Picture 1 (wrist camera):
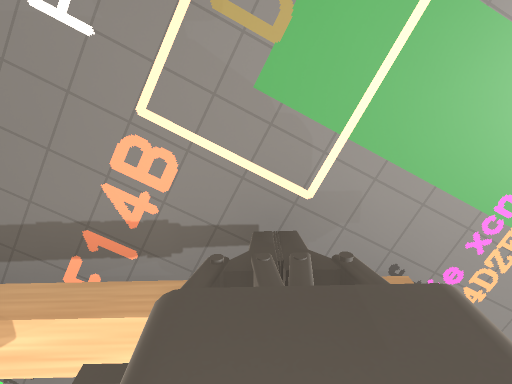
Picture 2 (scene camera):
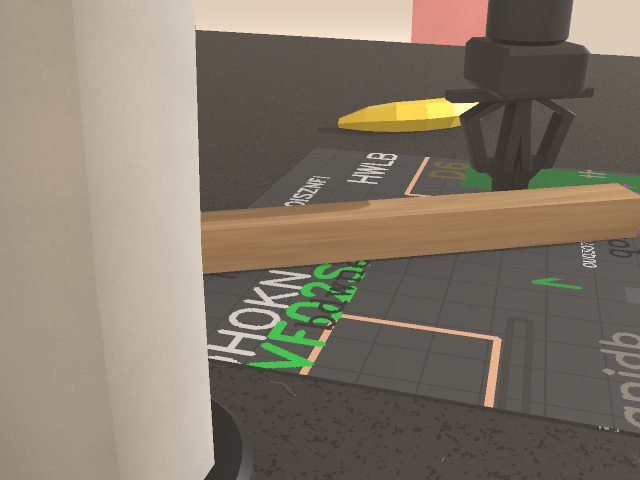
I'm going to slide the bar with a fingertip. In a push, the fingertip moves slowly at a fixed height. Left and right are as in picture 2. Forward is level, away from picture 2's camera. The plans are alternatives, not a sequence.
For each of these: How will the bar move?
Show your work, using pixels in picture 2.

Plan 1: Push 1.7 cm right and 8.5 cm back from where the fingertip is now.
Center of mass: (421, 225)
Path: (507, 203) to (578, 259)
Looking along the push, its line passes 7.0 cm left of the center of mass.
Pushing on the left turns it clockwise.
Answer: It slides, and turns clockwise by about 25° (seen from above).

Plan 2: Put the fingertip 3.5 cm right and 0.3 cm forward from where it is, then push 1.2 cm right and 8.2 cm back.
Center of mass: (421, 225)
Path: (561, 202) to (631, 254)
Looking along the push, its line passes 10.4 cm left of the center of mass.
Pushing on the left turns it clockwise.
Answer: It slides, and turns clockwise by about 25° (seen from above).

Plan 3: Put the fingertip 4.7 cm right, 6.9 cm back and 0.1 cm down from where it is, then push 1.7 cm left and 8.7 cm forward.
Center of mass: (421, 225)
Path: (624, 249) to (546, 196)
Looking along the push, its line passes 10.3 cm right of the center of mass.
Pushing on the right turns it counterclockwise.
Answer: It slides, and turns counterclockwise by about 25° (seen from above).

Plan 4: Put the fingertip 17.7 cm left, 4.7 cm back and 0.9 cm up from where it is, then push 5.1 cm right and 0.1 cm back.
Center of mass: (421, 225)
Path: (223, 218) to (311, 218)
The line of the push goes through the center of mass.
That leaves almost no lever to turn it.
Answer: It slides along with almost no turn.

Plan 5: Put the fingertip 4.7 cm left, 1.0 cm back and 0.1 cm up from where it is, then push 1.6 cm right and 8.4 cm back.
Center of mass: (421, 225)
Path: (437, 208) to (494, 265)
Looking along the push, its line passes 2.2 cm left of the center of mass.
Pushing on the left turns it clockwise.
Answer: It slides, and turns clockwise by about 30° (seen from above).
